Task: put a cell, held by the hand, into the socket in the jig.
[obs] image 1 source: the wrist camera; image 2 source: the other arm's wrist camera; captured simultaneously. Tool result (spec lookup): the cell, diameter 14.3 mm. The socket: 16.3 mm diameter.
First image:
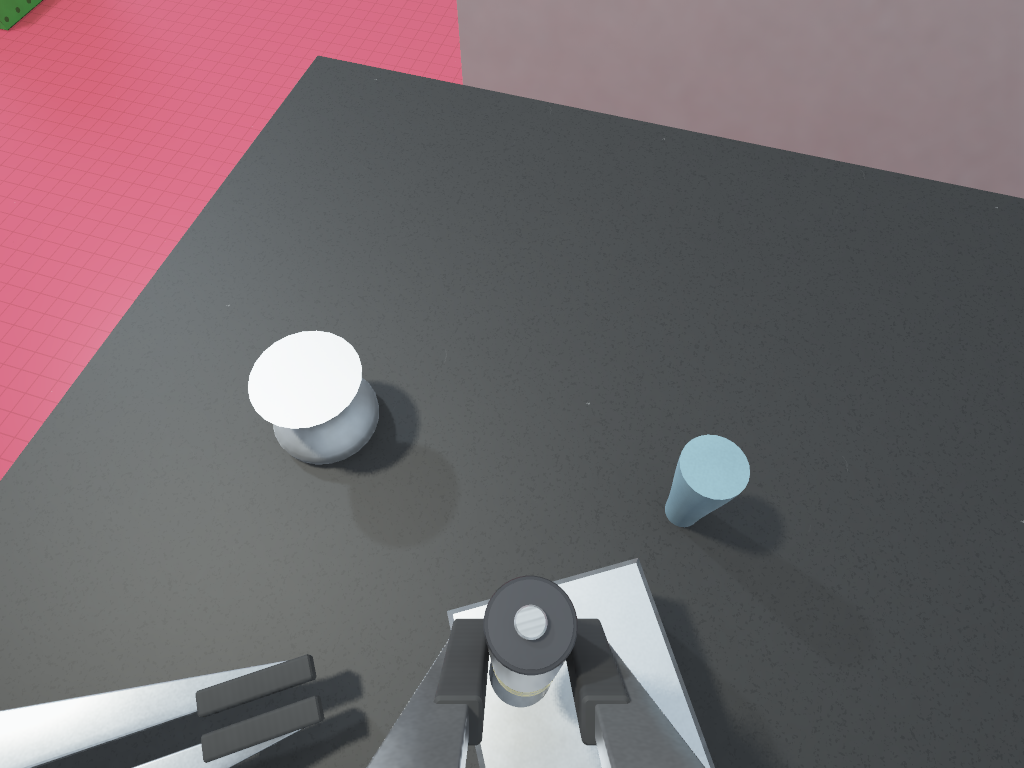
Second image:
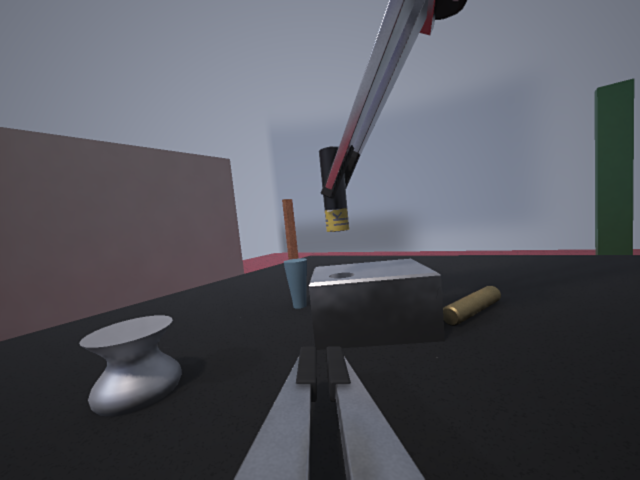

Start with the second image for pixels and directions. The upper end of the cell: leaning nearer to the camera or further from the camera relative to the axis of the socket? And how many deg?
0°
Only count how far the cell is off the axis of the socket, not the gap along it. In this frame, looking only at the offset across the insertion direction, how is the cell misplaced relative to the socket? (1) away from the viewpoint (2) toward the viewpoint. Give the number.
1
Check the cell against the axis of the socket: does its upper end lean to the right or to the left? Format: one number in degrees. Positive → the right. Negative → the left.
0
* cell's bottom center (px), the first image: [525, 660]
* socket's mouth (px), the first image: [520, 672]
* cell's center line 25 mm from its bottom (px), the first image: [527, 645]
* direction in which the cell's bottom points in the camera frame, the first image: [0.00, 0.49, 0.87]
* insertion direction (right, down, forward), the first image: [0.00, 0.49, 0.87]
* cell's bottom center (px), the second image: [338, 230]
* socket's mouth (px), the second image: [341, 275]
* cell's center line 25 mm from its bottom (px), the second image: [334, 190]
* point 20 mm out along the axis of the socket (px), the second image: [338, 244]
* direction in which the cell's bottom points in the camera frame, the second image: [0.10, 0.99, 0.09]
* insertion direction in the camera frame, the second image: [0.10, 0.99, 0.09]
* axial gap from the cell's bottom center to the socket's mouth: 28.2 mm
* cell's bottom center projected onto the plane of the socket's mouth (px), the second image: [342, 275]
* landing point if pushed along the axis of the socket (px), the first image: [523, 672]
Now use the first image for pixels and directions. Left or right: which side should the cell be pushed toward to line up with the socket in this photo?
left
